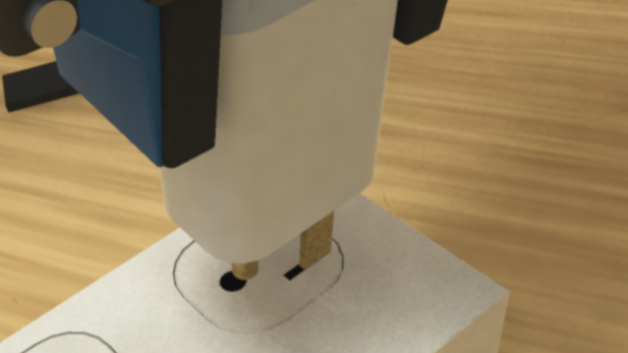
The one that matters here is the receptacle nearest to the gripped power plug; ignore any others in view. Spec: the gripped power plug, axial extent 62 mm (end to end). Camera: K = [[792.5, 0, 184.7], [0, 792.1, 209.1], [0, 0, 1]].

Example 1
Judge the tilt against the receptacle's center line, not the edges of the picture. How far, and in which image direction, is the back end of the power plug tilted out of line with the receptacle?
4° to the right
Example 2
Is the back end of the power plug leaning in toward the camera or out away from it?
toward
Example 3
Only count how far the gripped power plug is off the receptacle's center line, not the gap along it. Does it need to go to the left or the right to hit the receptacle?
left
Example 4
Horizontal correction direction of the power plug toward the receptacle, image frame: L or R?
L
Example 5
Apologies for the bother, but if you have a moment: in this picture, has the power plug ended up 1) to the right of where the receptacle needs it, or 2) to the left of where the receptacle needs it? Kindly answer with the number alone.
1
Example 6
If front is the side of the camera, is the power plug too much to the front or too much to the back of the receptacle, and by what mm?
Too much to the front, 2.9 mm.
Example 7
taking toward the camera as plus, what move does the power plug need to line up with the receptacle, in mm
-2.9 mm
